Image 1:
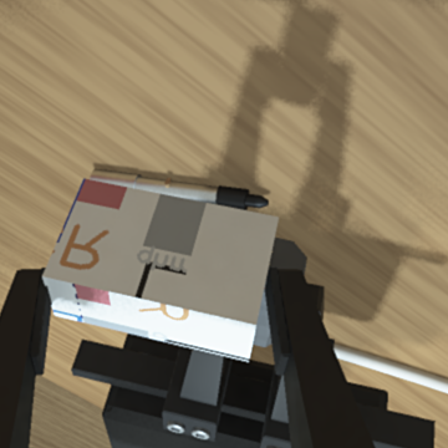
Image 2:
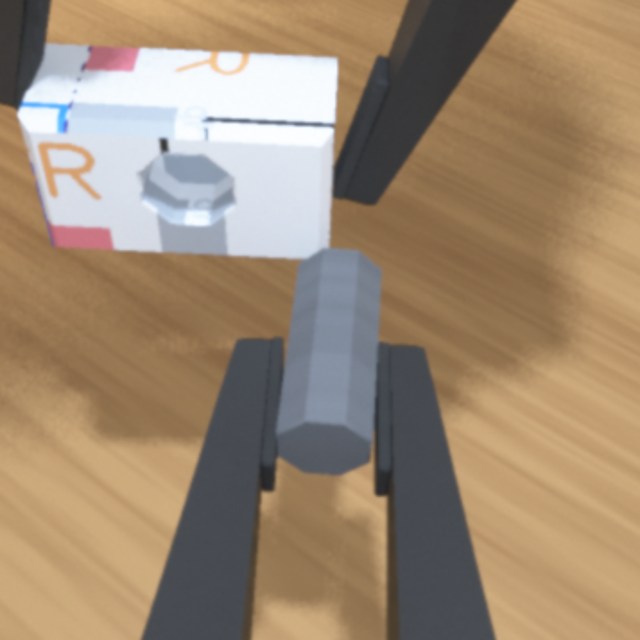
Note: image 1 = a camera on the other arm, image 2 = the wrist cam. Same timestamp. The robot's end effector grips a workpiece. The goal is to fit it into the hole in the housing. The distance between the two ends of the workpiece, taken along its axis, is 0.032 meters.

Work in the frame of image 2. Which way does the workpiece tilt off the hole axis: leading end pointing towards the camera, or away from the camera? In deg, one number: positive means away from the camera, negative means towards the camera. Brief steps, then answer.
If it were straight, the workpiece would be seen about 48° from end-on
It's seen about 46° from end-on
Its back end leans 48 - 46 = 2° towards the camera, so its leading end points away from the camera
Final answer: 2
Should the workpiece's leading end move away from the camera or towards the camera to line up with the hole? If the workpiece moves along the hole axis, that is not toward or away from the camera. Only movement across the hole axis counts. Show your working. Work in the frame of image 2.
Image 2: leading end at (339, 276), hole at (187, 190)
Image 1: leading end at (278, 259), hole at (166, 298)
Let g be the gap along the axis, d the offset away from image 2's camera, and s the offset to the right in image 2
s ≈ 23.8 mm
In image 2 it looks 8.3 mm out along the axis: 0.69 g + 0.72 d - 0.09 s = 8.3
In image 1 it looks -8.0 mm out along the axis: 0.48 g - 0.86 d + 0.16 s = -8.0
Solving: g = 0.5 mm, d = 14.0 mm
Final answer: towards
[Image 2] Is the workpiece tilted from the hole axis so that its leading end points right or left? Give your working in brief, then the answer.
Leading end at (339, 276)
30 mm back along its center line: (324, 438)
If it were straight, that would be at (332, 441)
The difference has a component of 8.6 px left
At about 7.43 px/mm, that's 8.6 / 7.43 = 1.2 mm
Its back end leans asin(1.2 / 30) = 2° that way, so its leading end points right
Final answer: right
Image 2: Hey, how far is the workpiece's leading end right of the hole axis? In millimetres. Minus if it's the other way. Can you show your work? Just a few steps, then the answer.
Leading end at (339, 276), hole at (187, 190)
Gap along the axis ≈ 0.4 mm
Pushed straight in, it lands at (339, 274)
Its miss has a component of 160.6 px right
Scale that way ≈ 6.75 px/mm
Offset = 160.6 / 6.75 = 23.8 mm
Final answer: 23.8
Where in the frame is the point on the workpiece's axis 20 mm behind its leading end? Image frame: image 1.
(265, 302)
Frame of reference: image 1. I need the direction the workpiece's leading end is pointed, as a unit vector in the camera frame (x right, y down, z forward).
[0.01, -0.58, -0.82]
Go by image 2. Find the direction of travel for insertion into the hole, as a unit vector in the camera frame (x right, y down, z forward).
[0.03, -0.75, 0.66]
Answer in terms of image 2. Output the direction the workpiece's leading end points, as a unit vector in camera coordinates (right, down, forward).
[0.07, -0.73, 0.68]
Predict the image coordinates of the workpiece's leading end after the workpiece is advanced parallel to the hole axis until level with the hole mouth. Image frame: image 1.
(278, 258)
